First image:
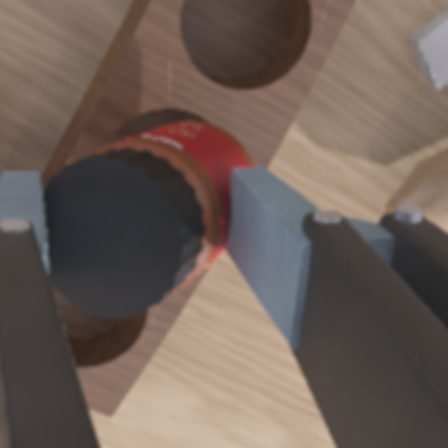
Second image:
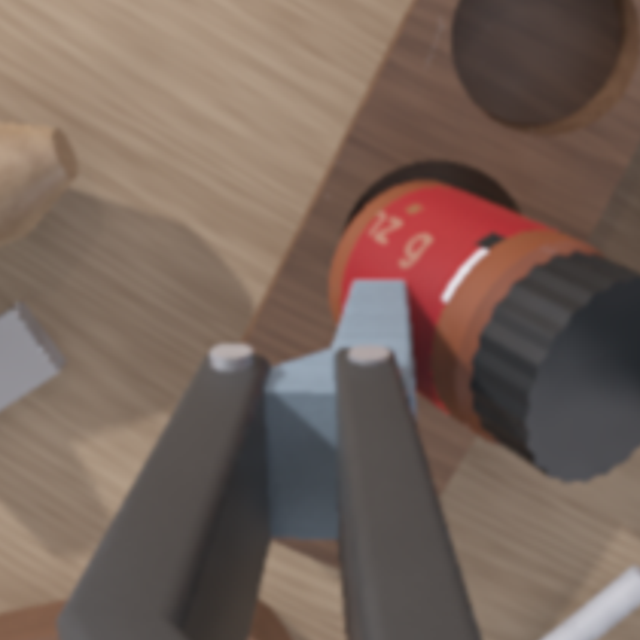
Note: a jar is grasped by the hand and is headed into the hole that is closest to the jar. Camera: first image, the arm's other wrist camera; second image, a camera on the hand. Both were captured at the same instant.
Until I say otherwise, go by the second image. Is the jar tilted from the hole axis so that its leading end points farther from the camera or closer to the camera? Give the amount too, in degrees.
12 degrees closer

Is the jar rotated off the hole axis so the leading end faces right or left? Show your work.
Leading end at (404, 268)
50 mm back along its center line: (607, 381)
If it were straight, that would be at (414, 375)
The difference has a component of 196.4 px right
At about 7.67 px/mm, that's 196.4 / 7.67 = 25.6 mm
Its back end leans asin(25.6 / 50) = 31° that way, so its leading end points left
Answer: Left

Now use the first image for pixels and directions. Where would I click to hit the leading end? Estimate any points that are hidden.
(196, 186)

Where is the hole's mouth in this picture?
(165, 175)

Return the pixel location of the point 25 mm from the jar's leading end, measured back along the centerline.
(157, 209)

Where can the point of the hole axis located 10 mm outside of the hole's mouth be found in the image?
(172, 188)

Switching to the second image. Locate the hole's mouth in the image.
(435, 253)

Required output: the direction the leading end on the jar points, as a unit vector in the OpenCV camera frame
[-0.53, -0.20, 0.82]

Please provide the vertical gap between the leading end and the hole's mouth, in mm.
9.4

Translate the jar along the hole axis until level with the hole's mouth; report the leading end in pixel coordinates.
(403, 254)

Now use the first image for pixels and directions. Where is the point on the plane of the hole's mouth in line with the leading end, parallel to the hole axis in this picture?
(188, 174)
